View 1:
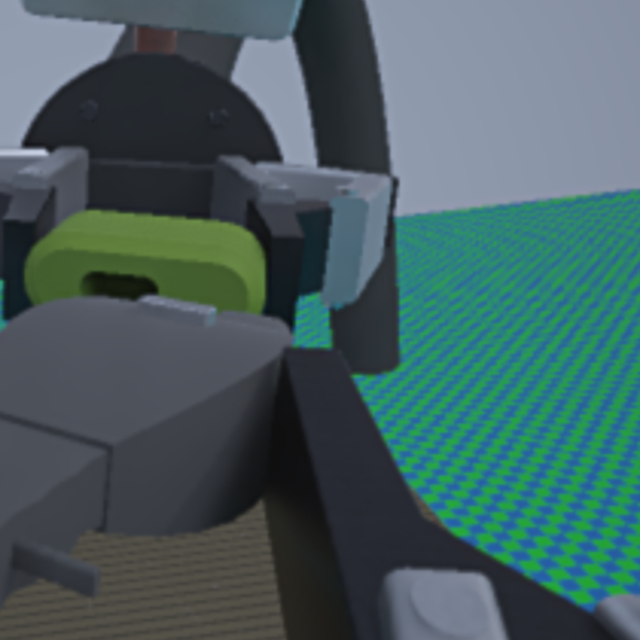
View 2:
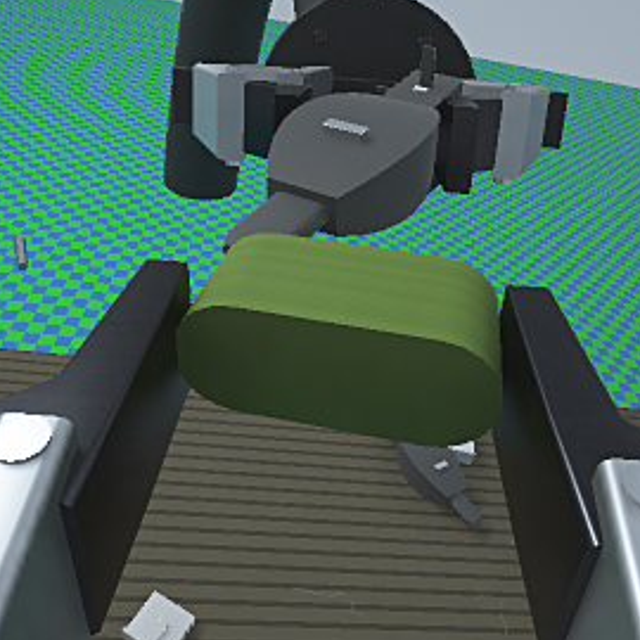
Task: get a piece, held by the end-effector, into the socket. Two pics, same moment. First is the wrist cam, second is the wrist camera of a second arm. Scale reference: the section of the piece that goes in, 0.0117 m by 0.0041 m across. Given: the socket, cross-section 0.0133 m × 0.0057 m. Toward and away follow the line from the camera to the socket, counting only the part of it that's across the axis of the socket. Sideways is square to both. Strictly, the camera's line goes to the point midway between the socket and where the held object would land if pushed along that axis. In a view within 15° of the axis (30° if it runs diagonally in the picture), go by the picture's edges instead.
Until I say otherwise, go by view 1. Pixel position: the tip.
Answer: (258, 324)
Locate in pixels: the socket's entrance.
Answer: (118, 290)
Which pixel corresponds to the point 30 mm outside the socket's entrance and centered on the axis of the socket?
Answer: (78, 355)
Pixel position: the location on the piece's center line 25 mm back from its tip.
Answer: (198, 362)
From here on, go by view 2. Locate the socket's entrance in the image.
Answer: (381, 290)
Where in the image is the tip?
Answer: (243, 257)
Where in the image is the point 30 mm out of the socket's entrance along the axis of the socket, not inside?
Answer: (402, 201)
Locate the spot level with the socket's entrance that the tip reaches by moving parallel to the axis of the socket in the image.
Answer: (232, 275)
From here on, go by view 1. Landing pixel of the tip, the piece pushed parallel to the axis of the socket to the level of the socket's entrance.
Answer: (258, 313)
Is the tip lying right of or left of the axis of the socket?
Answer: Right
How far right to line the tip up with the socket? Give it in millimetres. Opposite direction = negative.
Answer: -22.6
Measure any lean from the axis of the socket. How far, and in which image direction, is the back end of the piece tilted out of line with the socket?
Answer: 18° to the left
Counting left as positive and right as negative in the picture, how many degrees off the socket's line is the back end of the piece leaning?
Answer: 18°
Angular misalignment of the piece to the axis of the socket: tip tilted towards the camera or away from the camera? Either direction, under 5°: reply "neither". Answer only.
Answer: neither
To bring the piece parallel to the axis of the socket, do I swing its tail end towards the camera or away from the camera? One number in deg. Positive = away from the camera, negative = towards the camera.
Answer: 1
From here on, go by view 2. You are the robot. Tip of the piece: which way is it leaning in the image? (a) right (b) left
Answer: b
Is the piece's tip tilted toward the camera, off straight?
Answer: No.
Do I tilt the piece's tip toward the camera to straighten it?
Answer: Yes.
